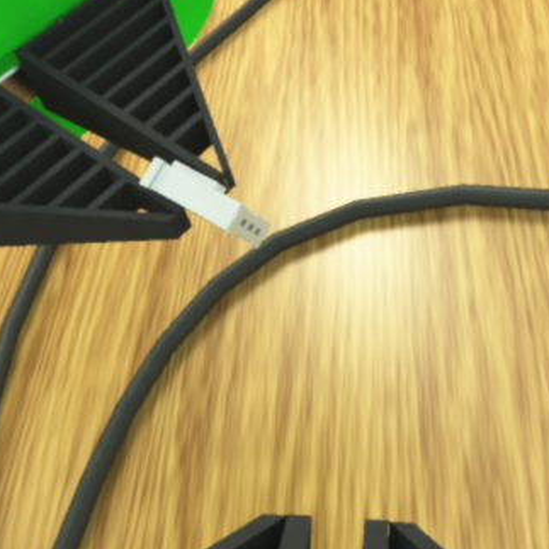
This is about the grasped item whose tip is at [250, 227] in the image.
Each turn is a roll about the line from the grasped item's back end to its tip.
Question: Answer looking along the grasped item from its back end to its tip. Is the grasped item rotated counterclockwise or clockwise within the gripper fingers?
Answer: clockwise
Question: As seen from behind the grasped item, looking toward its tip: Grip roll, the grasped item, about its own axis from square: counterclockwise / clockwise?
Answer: clockwise
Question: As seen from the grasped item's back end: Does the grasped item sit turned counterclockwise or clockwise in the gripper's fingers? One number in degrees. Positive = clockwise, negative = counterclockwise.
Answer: 24
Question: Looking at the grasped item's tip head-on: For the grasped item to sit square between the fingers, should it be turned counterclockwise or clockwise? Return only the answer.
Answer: clockwise
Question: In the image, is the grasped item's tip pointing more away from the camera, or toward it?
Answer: toward
